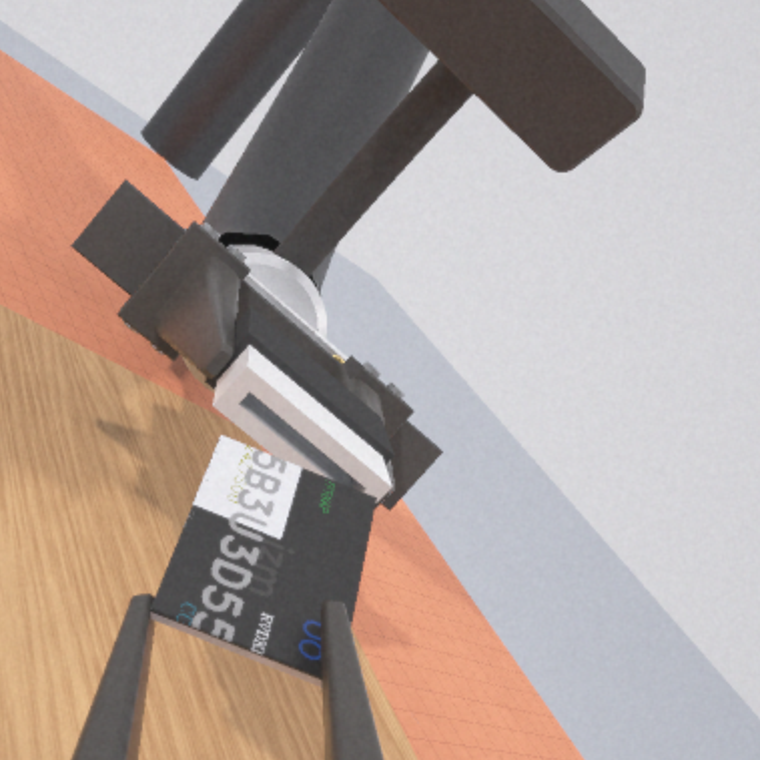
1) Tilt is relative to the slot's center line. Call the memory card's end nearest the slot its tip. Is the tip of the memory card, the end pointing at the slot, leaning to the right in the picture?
Yes
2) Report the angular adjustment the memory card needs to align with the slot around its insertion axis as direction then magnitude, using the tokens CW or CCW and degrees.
CW 20.6
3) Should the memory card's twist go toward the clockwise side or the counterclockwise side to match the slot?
clockwise
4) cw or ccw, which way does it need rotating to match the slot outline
cw
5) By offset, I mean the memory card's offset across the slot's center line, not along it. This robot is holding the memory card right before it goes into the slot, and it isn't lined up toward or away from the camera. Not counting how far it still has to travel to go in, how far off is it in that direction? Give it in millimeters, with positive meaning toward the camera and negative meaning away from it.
+1 mm
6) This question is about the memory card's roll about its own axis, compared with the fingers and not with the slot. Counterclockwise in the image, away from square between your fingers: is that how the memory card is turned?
No
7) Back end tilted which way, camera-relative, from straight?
Away from the camera.
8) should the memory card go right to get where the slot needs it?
yes
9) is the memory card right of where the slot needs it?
no
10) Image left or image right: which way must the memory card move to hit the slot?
Image right
